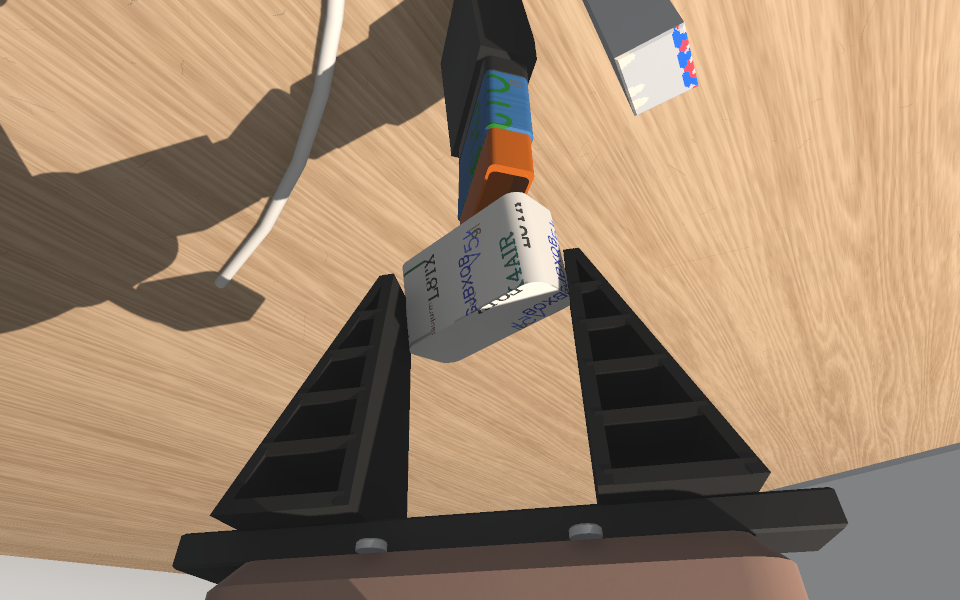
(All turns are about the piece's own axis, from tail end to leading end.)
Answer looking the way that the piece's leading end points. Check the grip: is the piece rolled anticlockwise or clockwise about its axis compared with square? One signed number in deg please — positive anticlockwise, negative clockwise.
30.9
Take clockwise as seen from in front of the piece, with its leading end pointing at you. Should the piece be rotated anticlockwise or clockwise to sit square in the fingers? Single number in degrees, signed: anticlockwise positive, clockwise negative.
30.9
